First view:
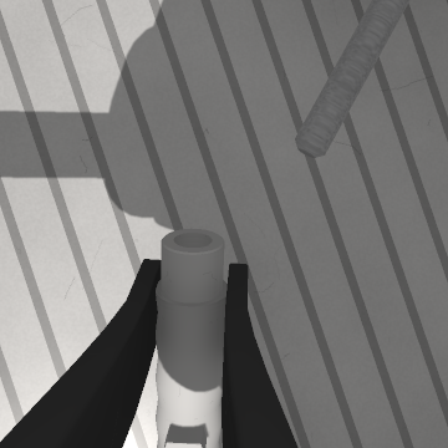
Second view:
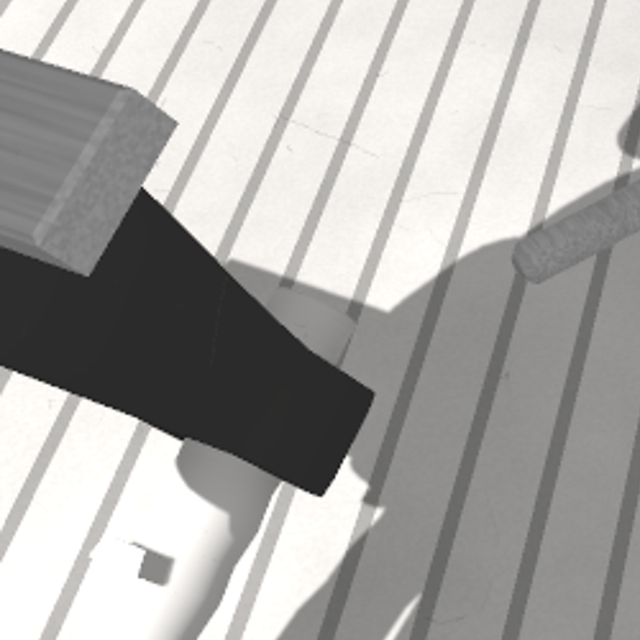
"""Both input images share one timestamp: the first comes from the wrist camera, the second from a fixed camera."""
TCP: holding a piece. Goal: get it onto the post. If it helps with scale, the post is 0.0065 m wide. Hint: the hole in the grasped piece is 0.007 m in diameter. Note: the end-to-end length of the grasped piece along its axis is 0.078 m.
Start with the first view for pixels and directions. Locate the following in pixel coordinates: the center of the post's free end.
(306, 153)

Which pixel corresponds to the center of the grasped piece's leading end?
(193, 240)

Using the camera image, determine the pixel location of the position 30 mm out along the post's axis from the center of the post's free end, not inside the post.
(228, 294)

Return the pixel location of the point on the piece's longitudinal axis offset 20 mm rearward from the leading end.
(191, 334)

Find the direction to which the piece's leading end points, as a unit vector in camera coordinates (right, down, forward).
[0.05, -0.94, -0.33]

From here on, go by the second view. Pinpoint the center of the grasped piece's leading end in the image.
(316, 305)

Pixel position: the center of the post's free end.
(518, 268)

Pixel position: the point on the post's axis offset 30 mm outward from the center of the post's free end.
(312, 375)

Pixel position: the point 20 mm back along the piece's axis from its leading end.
(242, 442)

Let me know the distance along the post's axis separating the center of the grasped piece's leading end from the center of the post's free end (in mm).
24.5

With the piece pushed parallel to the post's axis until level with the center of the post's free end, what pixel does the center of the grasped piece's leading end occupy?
(480, 222)

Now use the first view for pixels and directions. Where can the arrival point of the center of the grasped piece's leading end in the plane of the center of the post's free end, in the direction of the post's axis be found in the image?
(258, 125)

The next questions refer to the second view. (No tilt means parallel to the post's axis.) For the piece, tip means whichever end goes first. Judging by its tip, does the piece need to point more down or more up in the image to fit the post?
down

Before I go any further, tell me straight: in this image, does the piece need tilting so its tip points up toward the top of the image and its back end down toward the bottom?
No

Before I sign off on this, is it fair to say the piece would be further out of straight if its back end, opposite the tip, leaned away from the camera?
No

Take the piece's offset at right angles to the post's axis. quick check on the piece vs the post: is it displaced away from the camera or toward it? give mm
away from the camera, 6.9 mm

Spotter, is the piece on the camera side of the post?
No

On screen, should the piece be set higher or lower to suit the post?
lower

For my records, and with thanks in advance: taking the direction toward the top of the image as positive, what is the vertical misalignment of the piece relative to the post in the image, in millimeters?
+8.0 mm

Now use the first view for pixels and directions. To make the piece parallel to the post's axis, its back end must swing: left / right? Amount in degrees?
24.6° left

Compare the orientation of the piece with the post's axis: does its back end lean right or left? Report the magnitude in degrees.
24.6° right
